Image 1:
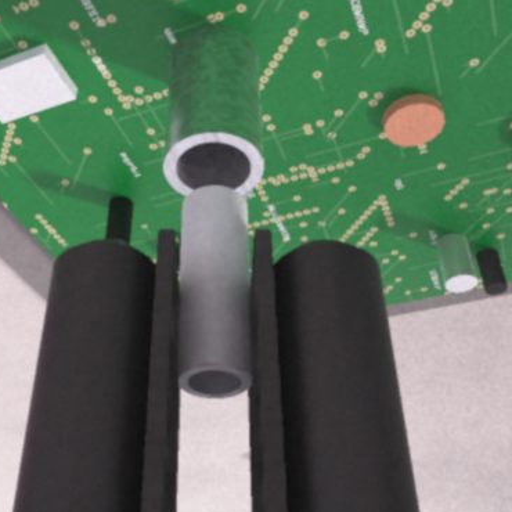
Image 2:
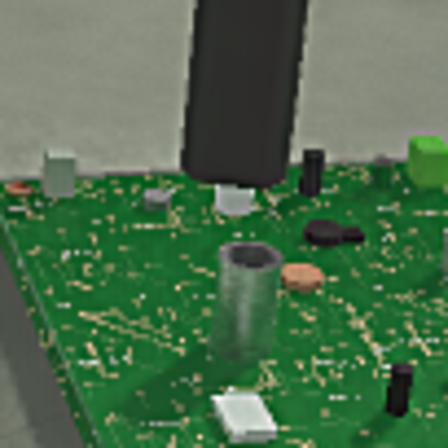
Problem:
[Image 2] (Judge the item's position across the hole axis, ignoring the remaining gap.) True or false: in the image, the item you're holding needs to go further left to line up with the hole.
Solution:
False
